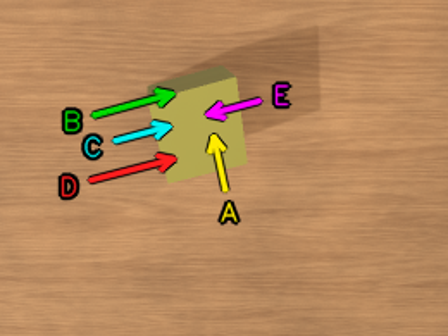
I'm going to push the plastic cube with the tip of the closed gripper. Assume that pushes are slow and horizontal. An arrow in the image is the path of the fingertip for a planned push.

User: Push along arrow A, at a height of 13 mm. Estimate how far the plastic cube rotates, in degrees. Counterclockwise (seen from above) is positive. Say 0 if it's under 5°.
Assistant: 7
